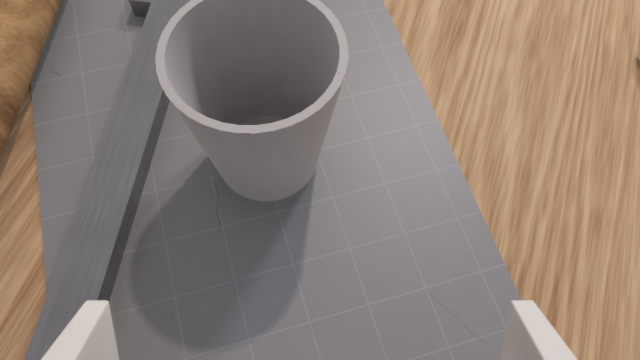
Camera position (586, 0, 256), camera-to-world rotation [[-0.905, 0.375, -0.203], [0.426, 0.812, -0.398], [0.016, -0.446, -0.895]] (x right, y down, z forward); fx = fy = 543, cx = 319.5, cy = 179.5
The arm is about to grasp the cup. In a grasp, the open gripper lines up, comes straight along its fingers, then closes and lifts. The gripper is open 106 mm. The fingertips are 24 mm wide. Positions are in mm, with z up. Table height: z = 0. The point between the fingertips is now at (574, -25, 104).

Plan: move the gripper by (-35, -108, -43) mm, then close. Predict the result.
It's held firmly, and lifts cleanly.

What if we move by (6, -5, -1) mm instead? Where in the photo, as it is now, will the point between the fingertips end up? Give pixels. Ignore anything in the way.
(284, 329)

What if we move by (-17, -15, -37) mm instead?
(337, 295)

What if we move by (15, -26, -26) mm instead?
(237, 298)
